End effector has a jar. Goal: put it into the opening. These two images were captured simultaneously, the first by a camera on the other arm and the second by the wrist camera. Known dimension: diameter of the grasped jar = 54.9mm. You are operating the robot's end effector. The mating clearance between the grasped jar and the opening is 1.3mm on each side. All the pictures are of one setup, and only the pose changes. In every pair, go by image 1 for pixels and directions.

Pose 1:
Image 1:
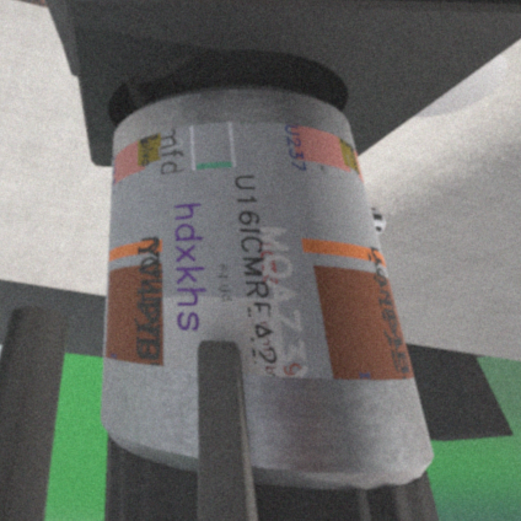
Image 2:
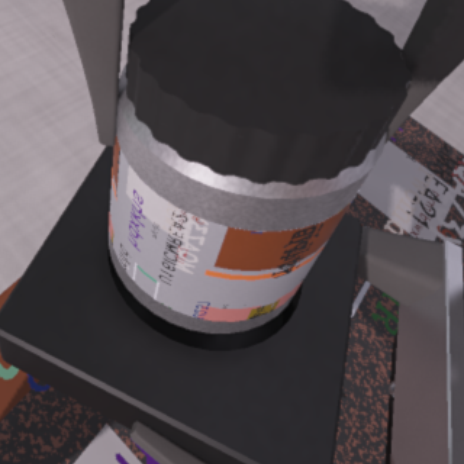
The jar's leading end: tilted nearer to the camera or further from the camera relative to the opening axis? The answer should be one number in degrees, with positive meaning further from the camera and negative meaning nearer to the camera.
0
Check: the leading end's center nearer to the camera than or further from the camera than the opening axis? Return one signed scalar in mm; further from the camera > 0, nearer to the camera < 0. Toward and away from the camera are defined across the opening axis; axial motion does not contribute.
1

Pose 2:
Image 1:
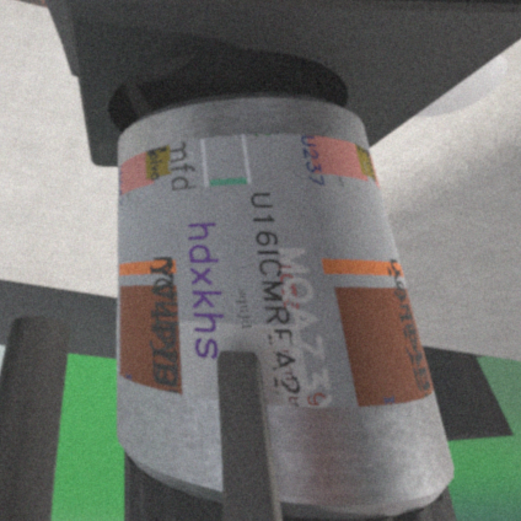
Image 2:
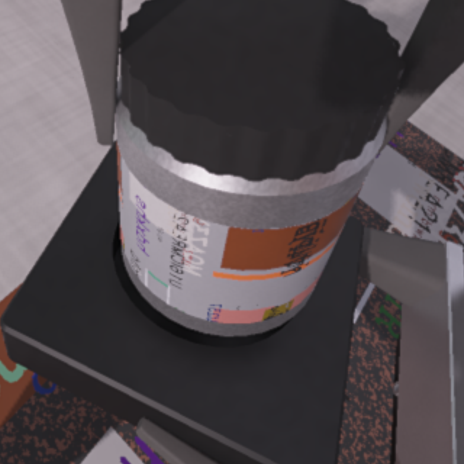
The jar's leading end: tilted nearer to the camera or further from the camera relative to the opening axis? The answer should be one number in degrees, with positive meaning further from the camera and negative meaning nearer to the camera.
-5
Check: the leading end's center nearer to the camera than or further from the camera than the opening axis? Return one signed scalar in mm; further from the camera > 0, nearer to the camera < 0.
-2
